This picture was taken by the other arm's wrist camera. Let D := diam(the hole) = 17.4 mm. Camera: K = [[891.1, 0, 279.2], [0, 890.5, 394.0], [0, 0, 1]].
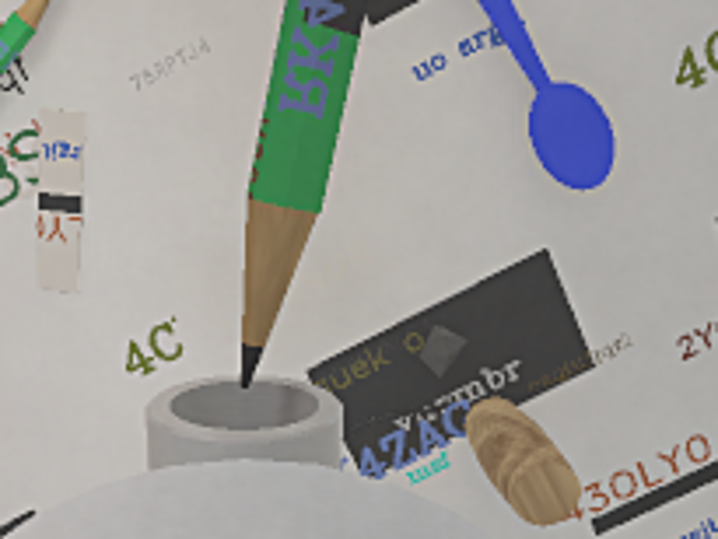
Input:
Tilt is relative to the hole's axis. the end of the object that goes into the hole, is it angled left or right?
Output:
left
